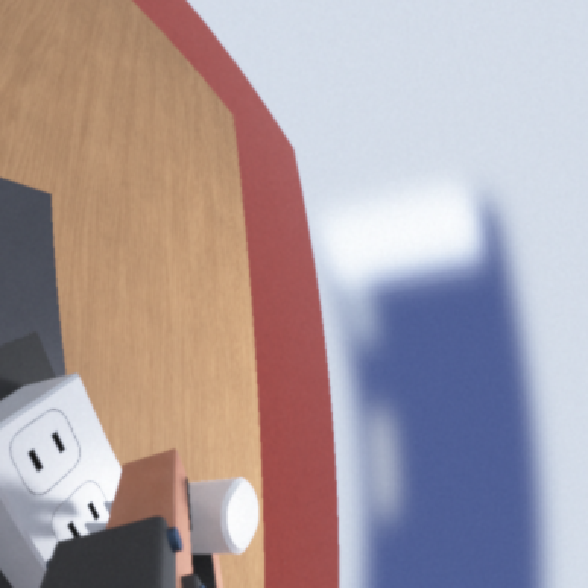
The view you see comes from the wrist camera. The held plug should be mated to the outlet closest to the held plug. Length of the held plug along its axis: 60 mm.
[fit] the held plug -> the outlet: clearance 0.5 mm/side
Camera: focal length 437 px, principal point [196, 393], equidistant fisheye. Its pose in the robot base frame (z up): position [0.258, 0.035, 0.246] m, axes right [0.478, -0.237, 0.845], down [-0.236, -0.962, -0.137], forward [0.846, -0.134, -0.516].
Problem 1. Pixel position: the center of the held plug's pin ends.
[97, 519]
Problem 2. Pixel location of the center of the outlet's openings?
[84, 521]
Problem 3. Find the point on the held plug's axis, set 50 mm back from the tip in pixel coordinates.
[215, 516]
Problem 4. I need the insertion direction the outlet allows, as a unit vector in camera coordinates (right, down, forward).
[-0.85, 0.14, 0.52]
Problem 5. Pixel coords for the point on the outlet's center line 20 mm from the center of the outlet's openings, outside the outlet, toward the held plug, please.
[123, 523]
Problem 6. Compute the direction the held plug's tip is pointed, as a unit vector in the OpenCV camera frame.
[-0.85, 0.18, 0.50]
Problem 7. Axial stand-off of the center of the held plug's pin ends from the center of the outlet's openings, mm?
7.7 mm
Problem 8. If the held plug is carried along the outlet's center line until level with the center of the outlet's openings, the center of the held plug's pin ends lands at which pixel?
[83, 518]
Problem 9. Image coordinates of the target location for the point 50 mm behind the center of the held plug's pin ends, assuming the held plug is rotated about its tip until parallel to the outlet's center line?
[216, 524]
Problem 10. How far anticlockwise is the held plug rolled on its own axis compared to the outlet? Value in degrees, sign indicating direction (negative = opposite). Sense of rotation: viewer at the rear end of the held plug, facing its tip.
0
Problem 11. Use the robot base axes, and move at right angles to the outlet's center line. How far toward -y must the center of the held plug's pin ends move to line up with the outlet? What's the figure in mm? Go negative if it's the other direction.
1.2
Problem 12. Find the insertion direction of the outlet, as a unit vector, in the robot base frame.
[0.00, 0.00, -1.00]
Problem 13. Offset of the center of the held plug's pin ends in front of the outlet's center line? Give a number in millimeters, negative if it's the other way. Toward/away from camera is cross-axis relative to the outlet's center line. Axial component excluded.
0.5
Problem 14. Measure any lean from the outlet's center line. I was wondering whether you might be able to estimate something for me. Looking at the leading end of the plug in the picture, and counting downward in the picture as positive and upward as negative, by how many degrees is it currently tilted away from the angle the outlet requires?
+3°
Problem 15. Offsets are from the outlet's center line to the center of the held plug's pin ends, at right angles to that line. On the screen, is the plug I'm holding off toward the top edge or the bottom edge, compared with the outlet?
top
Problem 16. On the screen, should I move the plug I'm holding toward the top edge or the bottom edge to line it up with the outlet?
bottom
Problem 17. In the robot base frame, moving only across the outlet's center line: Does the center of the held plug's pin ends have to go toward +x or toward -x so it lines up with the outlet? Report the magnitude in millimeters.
-x, 0.1 mm
